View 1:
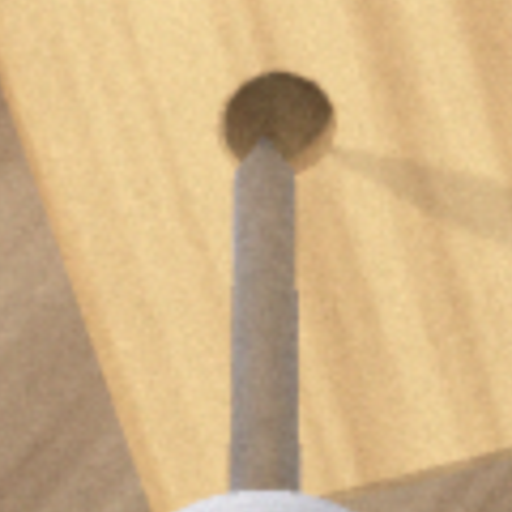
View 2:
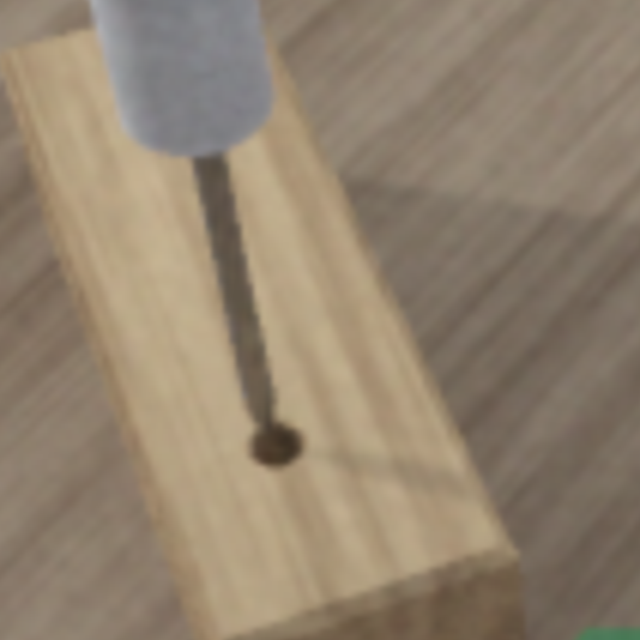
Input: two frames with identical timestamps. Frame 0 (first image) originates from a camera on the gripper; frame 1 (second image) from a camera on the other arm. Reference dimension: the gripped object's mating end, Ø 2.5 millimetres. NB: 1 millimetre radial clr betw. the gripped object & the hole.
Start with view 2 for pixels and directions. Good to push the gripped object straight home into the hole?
Yes. It's lined up and straight, so slide it straight in.
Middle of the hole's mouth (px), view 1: (279, 127)
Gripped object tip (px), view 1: (264, 141)
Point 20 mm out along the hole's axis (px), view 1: (282, 367)
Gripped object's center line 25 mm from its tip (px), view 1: (264, 454)
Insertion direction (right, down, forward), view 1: [0.00, -0.57, 0.82]
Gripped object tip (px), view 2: (266, 433)
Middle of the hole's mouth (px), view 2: (276, 443)
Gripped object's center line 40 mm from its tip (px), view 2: (188, 65)
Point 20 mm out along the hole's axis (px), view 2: (242, 278)
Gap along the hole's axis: 1 mm
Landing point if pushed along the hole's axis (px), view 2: (269, 443)
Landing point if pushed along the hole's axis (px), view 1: (264, 127)
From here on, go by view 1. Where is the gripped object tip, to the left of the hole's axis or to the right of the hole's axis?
Left
